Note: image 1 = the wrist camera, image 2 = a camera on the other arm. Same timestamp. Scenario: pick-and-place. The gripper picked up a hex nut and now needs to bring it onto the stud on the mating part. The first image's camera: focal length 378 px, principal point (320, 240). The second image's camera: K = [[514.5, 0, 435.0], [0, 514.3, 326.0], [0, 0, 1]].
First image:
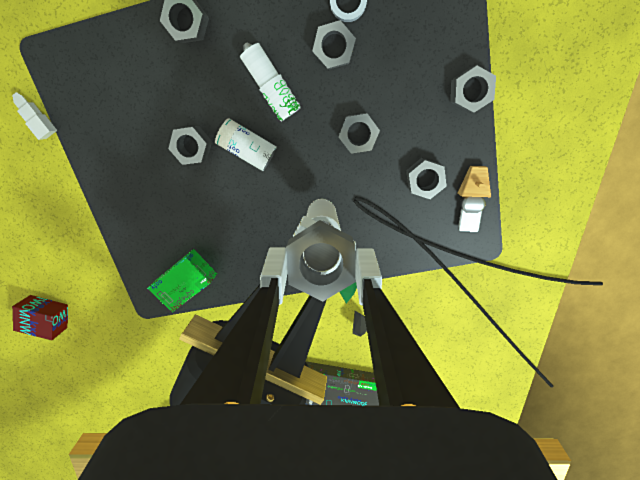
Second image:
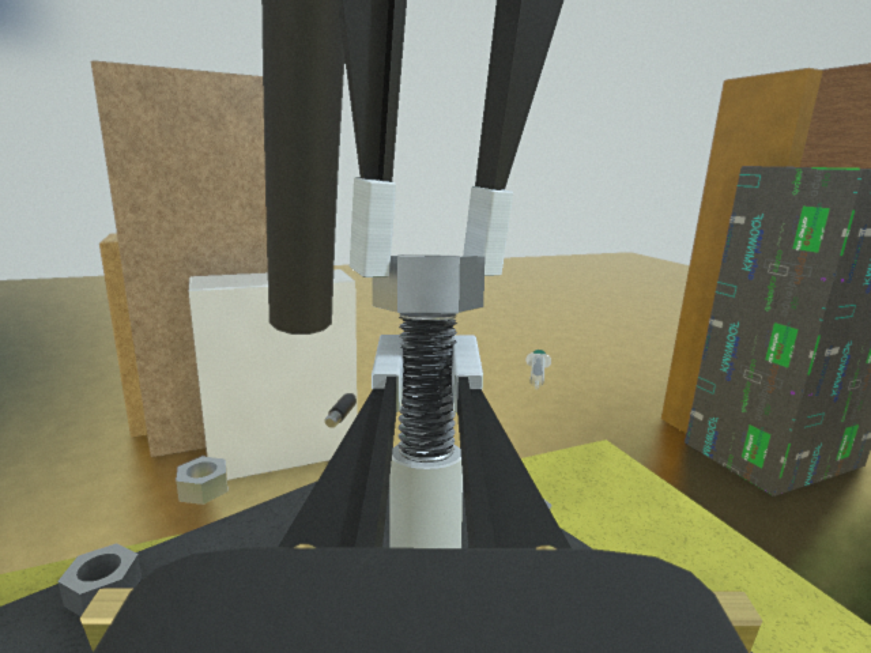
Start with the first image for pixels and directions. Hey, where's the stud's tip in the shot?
(321, 254)
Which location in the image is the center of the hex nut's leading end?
(321, 255)
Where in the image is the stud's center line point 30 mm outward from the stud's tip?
(321, 271)
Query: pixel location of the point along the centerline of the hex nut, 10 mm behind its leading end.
(321, 260)
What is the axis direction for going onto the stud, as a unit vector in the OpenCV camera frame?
[0.01, -0.21, 0.98]
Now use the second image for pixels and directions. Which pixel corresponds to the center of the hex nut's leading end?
(428, 307)
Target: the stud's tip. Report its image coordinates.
(428, 312)
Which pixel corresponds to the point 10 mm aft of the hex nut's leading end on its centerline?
(428, 277)
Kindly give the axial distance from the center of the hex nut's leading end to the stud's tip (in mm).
1.7
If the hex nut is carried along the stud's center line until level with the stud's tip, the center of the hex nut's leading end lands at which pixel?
(428, 312)
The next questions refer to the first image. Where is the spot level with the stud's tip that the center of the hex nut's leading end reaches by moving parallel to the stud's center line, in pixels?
(321, 254)
